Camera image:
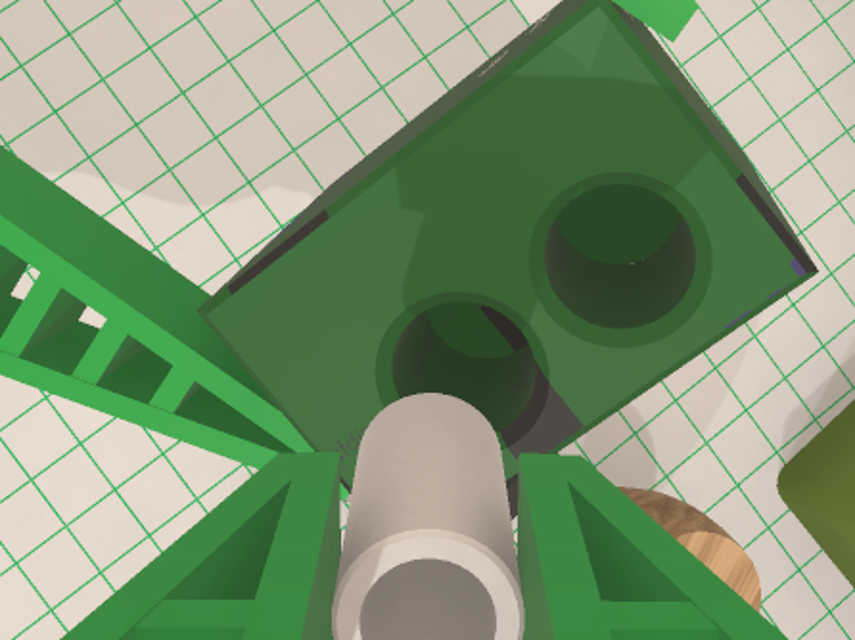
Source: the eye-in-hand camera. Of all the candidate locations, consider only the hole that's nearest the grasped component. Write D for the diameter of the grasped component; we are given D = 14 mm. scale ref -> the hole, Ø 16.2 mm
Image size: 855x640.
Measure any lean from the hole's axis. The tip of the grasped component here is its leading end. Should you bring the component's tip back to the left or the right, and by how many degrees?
The right, 7°
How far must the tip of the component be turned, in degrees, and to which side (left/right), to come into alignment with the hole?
7 degrees, right
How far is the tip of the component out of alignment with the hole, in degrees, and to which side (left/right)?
7 degrees, left
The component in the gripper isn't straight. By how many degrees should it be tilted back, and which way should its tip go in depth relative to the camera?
6°, tip toward the camera
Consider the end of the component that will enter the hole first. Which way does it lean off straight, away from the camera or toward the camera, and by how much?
Away from the camera, 6°
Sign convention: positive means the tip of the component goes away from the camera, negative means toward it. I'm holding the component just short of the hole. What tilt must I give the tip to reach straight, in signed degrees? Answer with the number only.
-6
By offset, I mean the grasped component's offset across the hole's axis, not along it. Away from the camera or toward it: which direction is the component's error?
Away from the camera.
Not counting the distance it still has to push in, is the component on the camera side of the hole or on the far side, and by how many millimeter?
On the far side, 2.3 mm.
